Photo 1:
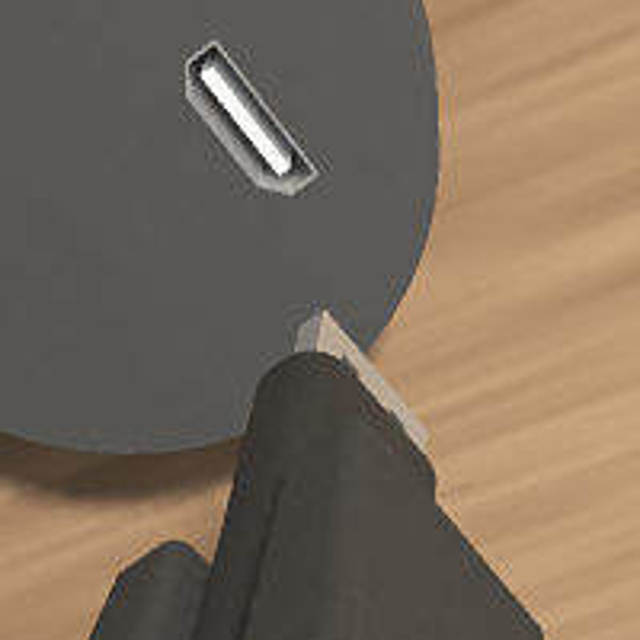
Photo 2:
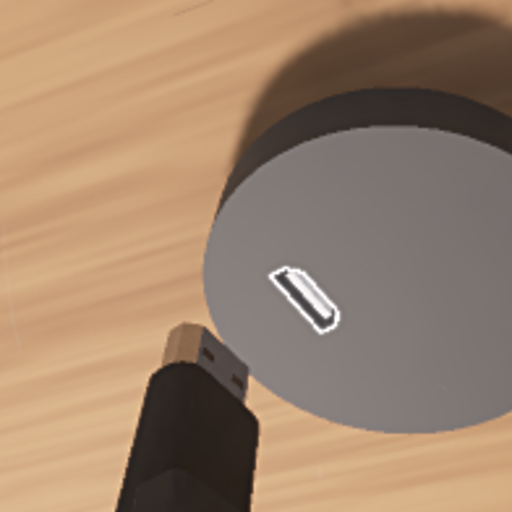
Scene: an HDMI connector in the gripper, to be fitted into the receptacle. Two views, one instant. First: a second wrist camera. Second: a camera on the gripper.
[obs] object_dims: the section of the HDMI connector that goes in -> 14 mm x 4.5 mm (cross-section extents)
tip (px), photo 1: [356, 383]
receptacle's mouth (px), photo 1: [245, 125]
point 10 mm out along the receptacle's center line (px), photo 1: [237, 167]
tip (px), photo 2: [214, 352]
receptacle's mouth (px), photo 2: [308, 298]
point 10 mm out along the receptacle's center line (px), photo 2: [301, 341]
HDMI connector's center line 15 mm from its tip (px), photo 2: [198, 440]
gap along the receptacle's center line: 26 mm
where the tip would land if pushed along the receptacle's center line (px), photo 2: [244, 236]
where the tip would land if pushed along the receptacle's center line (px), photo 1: [362, 254]
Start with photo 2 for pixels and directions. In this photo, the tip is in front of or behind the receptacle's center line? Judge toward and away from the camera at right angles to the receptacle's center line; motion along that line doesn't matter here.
in front
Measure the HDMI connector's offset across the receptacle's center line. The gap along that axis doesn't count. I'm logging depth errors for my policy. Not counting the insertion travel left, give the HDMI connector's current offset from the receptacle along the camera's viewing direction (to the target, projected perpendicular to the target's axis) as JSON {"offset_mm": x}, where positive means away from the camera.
{"offset_mm": -10}
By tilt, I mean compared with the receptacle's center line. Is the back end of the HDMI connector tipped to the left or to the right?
right
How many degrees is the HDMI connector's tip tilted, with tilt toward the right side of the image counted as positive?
-3°
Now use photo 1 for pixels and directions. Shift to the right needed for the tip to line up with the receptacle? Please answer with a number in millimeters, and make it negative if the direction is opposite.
-12
